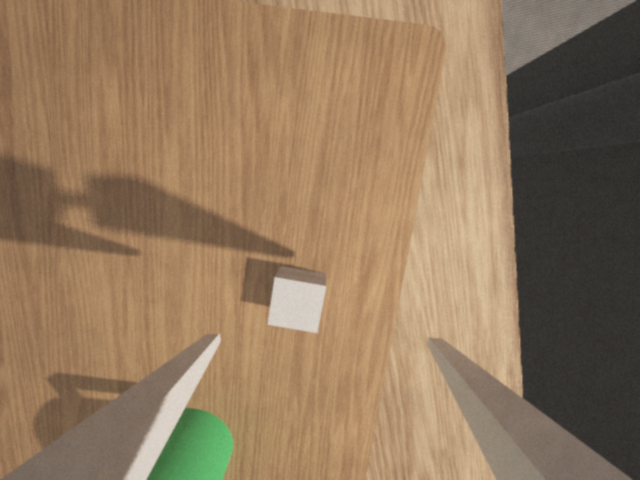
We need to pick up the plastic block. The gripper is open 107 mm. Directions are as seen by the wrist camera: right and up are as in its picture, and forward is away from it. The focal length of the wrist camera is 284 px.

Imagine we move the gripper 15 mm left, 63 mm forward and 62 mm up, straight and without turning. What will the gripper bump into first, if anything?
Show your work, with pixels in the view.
Path of the gripper's tip: [323, 339] to [301, 225]
Height above the table: 85 mm to 11 mm
Nothing is in the way.
Answer: Nothing

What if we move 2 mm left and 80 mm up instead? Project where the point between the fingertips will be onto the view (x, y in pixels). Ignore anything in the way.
[319, 184]

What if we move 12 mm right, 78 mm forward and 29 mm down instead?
[337, 341]

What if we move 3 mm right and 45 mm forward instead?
[326, 315]

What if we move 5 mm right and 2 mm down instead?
[332, 343]

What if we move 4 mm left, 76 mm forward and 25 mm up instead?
[317, 273]

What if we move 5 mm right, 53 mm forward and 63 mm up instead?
[328, 223]

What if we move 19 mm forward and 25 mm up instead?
[323, 285]
